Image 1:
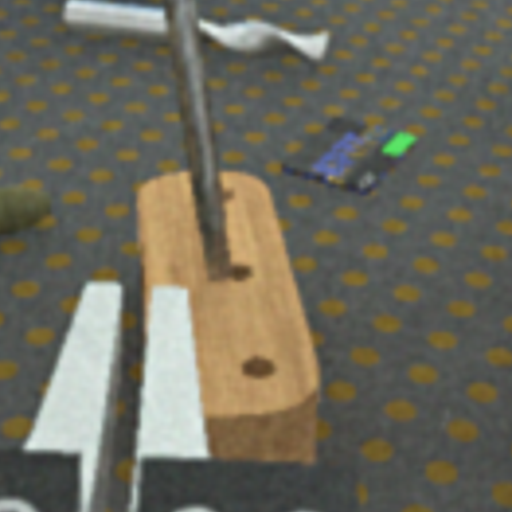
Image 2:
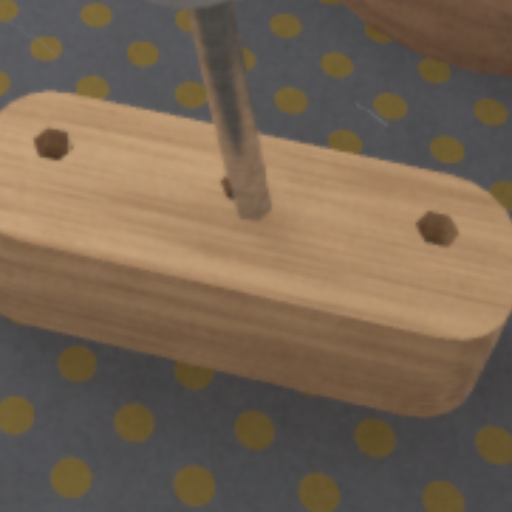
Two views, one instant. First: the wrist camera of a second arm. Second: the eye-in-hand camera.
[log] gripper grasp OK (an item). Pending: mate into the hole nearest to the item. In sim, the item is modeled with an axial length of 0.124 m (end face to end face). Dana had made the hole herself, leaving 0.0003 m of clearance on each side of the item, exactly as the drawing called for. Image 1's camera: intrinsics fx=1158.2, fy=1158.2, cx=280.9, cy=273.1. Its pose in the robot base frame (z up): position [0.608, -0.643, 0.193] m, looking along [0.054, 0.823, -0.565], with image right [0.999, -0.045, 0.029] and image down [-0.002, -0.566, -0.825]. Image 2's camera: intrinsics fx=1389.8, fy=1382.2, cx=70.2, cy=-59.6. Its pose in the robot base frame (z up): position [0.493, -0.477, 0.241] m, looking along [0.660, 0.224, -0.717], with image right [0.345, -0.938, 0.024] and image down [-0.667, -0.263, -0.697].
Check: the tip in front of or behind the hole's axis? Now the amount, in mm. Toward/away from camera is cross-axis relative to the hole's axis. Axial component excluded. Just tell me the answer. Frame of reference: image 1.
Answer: 3 mm in front

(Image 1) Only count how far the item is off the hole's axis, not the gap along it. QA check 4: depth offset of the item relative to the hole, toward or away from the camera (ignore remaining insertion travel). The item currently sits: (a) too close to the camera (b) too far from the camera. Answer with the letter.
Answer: a

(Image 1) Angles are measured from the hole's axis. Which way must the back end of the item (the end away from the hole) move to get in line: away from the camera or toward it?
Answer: Toward it

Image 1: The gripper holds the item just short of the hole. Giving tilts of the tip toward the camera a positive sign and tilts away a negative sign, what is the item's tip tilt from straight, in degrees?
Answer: +11.2°

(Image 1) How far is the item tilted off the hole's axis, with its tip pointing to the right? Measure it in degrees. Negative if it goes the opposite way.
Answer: +7.8

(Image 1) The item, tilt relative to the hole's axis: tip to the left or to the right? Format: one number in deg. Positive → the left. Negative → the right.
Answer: -7.8
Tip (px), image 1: (220, 277)
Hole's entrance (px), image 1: (238, 272)
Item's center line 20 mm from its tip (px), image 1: (204, 174)
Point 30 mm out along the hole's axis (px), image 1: (239, 127)
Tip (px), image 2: (253, 206)
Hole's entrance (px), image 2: (241, 185)
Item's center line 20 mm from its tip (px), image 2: (237, 132)
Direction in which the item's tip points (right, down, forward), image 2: [0.20, 0.64, 0.74]
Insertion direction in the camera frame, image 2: [-0.02, 0.70, 0.72]
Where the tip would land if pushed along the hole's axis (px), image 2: (252, 209)
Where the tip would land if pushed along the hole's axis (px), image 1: (220, 280)
